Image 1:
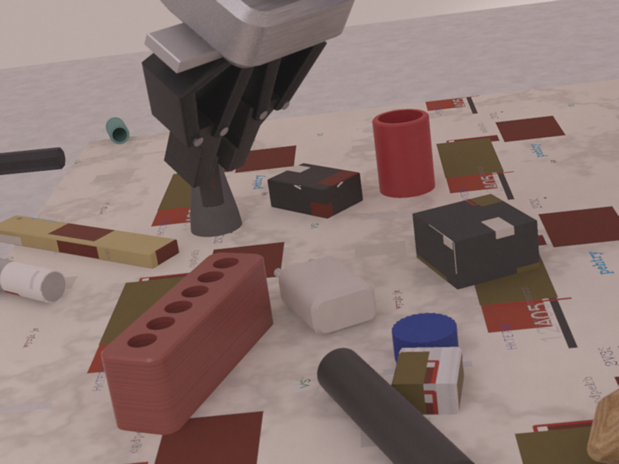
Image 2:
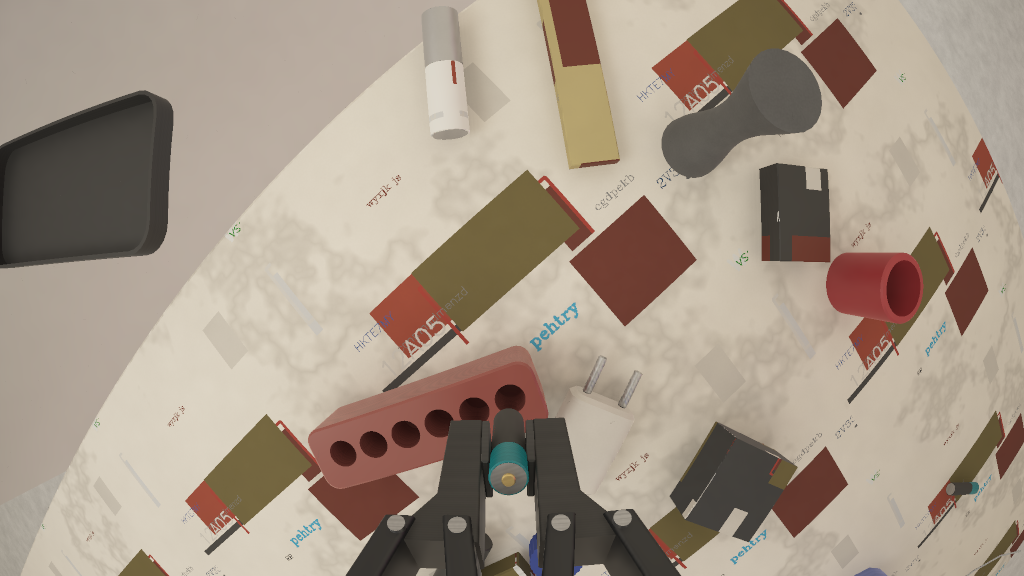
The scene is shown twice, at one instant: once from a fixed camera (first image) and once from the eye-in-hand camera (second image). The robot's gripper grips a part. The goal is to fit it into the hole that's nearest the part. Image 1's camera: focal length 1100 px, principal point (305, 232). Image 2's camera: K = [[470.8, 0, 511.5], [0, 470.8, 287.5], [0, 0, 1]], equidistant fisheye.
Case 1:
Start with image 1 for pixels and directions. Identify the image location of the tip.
(213, 204)

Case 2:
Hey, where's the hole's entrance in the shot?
(225, 263)

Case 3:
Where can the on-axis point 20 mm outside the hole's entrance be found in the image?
(219, 224)

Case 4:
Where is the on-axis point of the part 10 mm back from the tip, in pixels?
(210, 184)

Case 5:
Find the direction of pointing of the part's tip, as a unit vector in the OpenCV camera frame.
[0.13, 0.92, 0.36]

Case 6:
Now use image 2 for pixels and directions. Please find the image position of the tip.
(508, 422)

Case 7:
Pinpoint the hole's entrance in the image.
(510, 399)

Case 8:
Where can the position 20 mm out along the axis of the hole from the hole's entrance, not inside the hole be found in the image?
(510, 415)

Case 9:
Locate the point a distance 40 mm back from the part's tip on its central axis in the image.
(508, 472)

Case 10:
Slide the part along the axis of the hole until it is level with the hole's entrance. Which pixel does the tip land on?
(508, 397)

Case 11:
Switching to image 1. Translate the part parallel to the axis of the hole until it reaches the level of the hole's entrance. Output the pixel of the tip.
(223, 263)

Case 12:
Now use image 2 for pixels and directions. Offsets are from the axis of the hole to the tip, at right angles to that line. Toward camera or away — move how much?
1 mm away from the camera.

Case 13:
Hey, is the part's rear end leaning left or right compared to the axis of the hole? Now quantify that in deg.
0 degrees

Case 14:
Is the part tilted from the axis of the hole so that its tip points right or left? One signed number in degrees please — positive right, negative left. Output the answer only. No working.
0

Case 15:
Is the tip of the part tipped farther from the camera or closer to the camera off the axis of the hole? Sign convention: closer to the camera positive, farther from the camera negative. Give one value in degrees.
0
